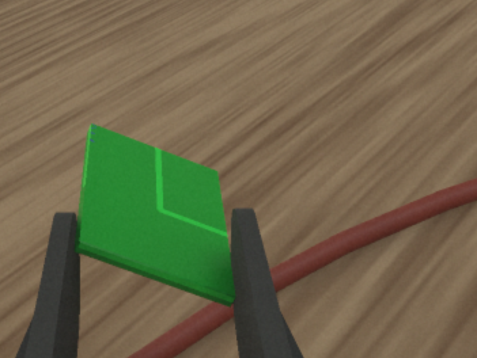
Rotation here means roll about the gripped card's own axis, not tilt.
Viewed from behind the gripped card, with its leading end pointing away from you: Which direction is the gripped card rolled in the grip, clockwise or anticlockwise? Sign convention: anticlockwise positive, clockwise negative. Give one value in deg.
-25
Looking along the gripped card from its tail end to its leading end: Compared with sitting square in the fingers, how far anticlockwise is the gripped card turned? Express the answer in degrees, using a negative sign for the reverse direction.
-25
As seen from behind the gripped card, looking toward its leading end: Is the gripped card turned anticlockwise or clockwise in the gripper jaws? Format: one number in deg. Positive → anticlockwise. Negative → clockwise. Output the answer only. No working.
-25
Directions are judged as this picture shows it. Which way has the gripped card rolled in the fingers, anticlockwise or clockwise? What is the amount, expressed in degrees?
25 deg clockwise
